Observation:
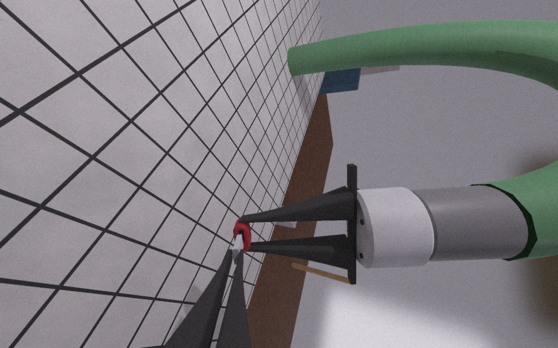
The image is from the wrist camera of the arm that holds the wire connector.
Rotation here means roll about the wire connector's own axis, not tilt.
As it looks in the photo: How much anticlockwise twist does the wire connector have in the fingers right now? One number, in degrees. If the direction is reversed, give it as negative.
8
